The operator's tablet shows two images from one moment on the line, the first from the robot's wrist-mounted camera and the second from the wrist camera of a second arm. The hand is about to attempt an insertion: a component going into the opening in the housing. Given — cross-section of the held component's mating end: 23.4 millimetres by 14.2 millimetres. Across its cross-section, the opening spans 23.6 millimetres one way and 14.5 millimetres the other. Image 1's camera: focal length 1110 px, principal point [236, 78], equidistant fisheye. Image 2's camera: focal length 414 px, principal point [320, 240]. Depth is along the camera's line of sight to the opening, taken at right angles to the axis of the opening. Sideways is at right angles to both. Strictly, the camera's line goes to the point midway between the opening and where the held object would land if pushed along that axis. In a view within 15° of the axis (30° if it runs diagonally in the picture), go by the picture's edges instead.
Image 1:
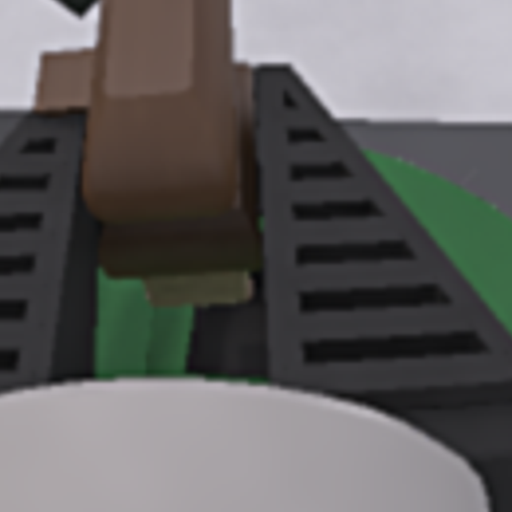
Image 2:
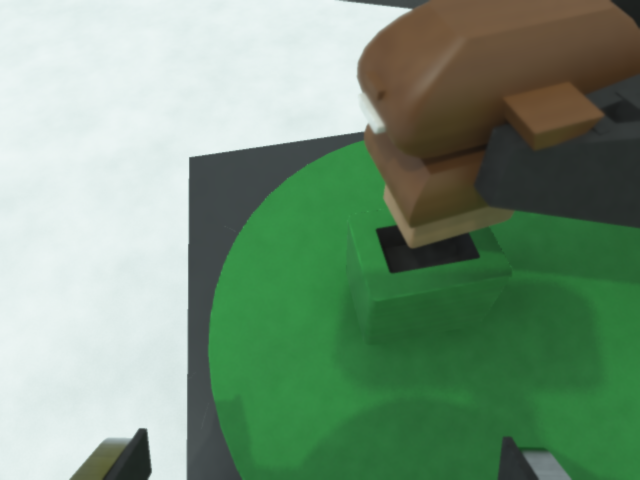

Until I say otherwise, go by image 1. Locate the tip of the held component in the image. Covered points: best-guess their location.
[200, 241]
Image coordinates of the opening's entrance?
[238, 312]
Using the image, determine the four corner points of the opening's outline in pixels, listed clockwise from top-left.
[202, 250], [289, 254], [276, 379], [183, 374]
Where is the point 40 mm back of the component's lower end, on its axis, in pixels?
[155, 47]
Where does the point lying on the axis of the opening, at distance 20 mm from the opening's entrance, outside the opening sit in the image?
[227, 239]
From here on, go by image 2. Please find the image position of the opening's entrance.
[426, 242]
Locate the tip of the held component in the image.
[444, 210]
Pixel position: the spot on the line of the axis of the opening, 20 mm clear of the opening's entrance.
[442, 189]
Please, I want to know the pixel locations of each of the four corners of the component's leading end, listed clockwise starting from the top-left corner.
[384, 200], [474, 176], [506, 220], [410, 249]
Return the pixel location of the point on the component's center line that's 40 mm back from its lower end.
[510, 29]
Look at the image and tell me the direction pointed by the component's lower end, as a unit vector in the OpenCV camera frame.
[0.02, 0.56, 0.83]
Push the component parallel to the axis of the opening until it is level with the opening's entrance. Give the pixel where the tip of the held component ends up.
[429, 256]
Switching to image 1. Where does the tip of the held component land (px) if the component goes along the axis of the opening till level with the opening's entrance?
[211, 307]
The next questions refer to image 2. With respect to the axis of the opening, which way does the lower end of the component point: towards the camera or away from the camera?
Away
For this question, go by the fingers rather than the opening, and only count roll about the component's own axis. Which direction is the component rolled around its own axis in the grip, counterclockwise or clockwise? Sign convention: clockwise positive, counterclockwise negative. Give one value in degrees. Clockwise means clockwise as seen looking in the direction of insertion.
0
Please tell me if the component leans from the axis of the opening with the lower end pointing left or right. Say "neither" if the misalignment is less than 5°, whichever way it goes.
neither
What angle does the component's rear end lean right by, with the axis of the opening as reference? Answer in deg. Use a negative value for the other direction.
1
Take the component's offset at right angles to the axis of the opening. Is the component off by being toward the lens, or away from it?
Toward the lens, 4 mm.
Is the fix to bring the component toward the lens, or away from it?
Away from the lens, 4 mm.
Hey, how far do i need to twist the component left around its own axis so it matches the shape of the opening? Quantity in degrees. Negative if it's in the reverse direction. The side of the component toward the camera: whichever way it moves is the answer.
7
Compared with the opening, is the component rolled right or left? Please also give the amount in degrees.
Right, 7°
